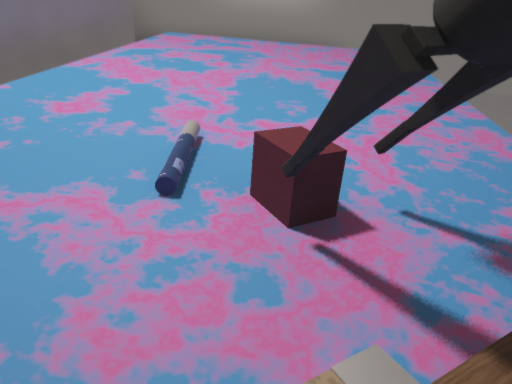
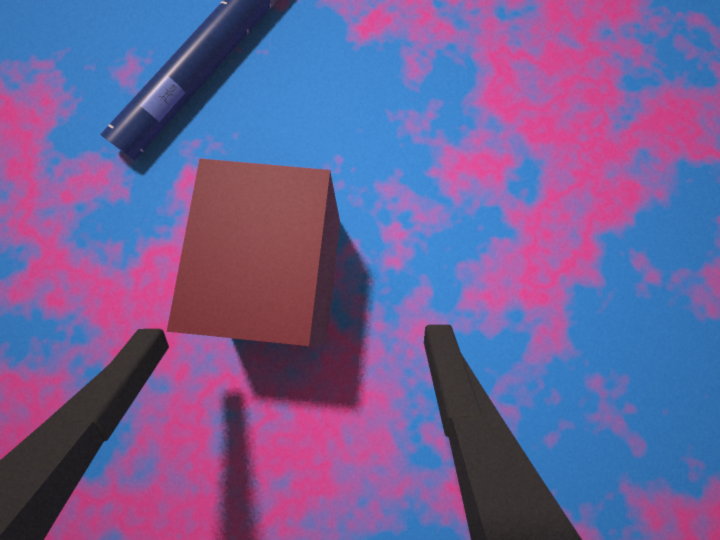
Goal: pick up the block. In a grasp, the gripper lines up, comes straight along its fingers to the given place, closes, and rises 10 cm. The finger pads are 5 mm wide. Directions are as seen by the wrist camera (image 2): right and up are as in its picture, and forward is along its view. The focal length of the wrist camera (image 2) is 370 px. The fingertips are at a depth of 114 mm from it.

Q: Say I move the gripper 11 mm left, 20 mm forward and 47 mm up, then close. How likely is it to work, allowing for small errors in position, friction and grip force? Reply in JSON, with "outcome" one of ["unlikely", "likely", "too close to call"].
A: {"outcome": "likely"}

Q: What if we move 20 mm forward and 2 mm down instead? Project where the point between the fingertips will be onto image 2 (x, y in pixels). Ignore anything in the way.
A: (305, 332)

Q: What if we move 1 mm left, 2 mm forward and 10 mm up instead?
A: (294, 303)
